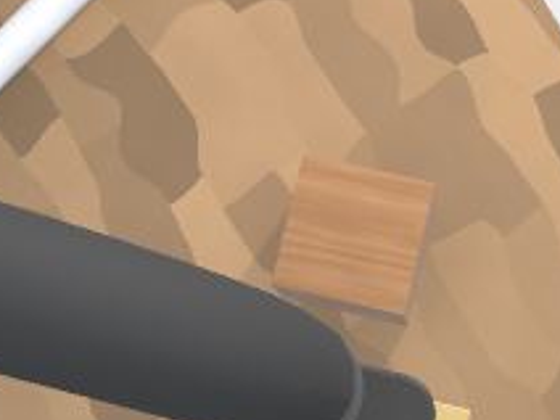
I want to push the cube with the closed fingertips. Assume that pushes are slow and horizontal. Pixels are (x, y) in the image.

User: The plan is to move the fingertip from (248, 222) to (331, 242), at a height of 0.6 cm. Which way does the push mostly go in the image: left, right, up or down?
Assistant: right

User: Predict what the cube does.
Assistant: It slides along with almost no turn.
